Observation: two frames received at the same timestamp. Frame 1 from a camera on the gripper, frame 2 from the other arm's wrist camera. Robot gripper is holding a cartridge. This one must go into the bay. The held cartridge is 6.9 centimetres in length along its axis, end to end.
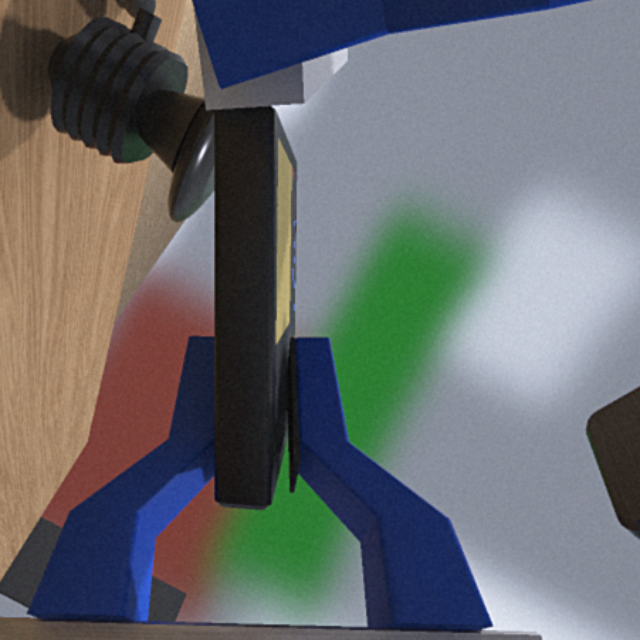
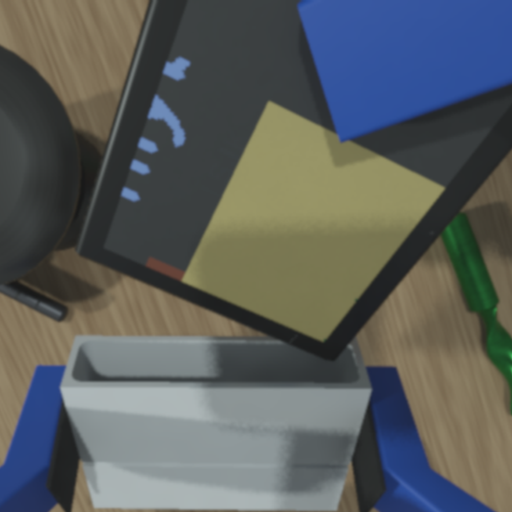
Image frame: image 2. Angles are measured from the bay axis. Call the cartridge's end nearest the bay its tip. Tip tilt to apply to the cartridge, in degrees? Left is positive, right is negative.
-23°
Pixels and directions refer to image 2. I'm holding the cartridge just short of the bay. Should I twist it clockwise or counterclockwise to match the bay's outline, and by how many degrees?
Counterclockwise, 7 degrees.
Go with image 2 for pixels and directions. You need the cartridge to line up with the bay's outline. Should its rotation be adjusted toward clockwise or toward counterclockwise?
It should be adjusted toward counterclockwise.
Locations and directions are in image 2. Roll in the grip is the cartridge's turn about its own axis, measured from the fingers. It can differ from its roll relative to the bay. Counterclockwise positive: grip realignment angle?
-8°
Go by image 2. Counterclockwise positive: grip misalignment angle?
+8°
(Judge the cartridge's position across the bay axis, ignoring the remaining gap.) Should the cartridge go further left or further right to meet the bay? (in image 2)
right
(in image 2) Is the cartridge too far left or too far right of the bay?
left
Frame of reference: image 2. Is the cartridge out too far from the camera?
Yes
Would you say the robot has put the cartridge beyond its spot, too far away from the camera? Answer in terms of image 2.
Yes
